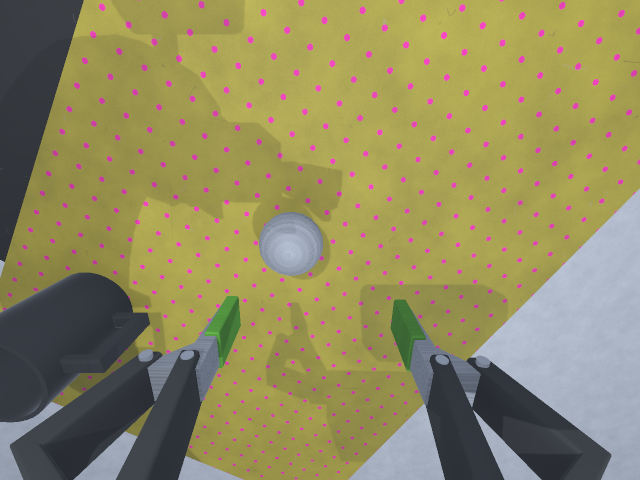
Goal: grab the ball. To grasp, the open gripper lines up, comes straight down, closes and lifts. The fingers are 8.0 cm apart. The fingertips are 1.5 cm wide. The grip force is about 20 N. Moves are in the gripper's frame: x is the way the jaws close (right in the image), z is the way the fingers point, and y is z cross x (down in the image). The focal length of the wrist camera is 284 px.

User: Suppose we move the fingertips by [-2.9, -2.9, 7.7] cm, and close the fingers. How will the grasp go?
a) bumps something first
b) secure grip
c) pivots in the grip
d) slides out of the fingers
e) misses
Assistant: d
